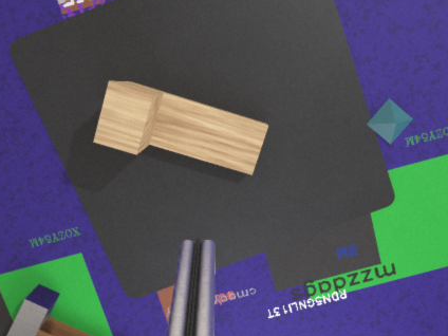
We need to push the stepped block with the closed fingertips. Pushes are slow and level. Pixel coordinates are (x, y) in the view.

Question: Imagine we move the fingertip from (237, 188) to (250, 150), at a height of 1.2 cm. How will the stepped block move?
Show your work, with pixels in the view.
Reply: In the view, it goes mostly up.
The center of mass is at (167, 123).
The push's line passes right of the center of mass.
Pushing up, right of the center of mass, turns it counterclockwise.
Answer: It slides, and turns counterclockwise by about 15° (seen from above).
